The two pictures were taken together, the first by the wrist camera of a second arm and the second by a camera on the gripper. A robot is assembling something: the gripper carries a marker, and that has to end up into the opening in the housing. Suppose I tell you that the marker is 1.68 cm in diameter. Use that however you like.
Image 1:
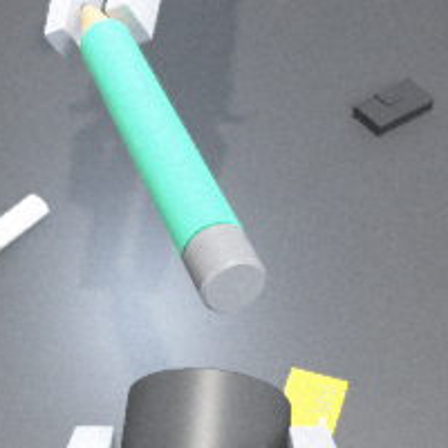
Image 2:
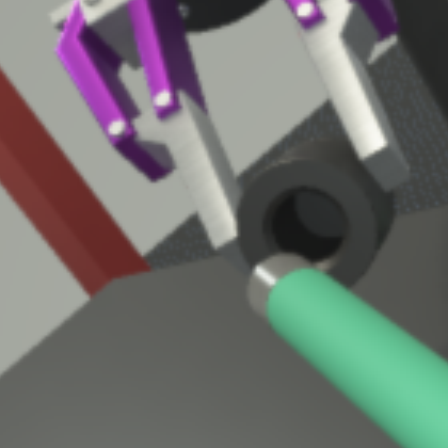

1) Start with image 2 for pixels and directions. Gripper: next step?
Tilt the marker's tail end 29° left and 2° up in the image, pivoting on its leading end. Shift the marker 6.6 mm up in the image. Then push it straight in.
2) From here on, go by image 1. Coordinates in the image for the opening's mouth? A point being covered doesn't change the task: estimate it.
(209, 401)
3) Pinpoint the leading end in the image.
(235, 288)
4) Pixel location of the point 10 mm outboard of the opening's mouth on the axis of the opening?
(214, 360)
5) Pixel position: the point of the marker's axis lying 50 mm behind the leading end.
(171, 168)
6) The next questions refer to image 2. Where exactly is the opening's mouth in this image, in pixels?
(306, 230)
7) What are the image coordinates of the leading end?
(283, 288)
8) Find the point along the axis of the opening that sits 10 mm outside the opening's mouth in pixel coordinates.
(299, 239)
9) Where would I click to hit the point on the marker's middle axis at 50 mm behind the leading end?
(364, 354)
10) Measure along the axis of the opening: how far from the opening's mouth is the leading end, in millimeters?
31.8 mm
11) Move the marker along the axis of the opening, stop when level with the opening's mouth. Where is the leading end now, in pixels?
(309, 256)
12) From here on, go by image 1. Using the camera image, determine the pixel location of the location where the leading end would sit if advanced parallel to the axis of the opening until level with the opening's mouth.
(223, 412)
